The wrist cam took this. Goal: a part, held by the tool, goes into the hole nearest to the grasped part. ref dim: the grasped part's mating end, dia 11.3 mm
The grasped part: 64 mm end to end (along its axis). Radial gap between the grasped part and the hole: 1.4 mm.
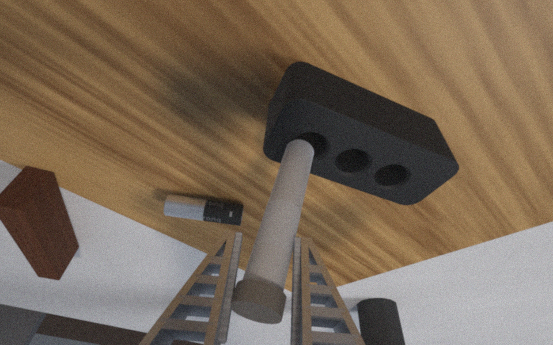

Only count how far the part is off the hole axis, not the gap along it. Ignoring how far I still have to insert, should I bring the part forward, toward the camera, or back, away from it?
I should bring it back.

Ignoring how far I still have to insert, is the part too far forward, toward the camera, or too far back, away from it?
It's too far forward.

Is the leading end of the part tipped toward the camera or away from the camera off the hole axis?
away

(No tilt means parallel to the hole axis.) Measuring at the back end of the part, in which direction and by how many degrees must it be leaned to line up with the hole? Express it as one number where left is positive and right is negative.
-10°

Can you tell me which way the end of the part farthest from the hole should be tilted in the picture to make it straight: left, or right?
Right

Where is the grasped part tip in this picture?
(300, 149)

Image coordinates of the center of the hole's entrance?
(309, 147)

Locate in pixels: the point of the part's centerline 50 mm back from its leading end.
(269, 262)

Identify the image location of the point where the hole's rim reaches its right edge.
(327, 147)

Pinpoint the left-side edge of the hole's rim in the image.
(292, 147)

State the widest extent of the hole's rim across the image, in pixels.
35 px

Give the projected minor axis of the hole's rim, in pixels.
26 px

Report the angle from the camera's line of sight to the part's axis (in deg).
41°

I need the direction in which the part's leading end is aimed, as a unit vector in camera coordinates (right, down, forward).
[0.23, -0.69, 0.68]

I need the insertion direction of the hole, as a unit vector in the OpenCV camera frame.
[0.06, -0.72, 0.69]

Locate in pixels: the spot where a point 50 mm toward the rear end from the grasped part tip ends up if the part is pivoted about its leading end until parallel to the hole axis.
(299, 268)

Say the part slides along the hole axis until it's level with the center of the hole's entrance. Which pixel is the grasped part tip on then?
(300, 146)
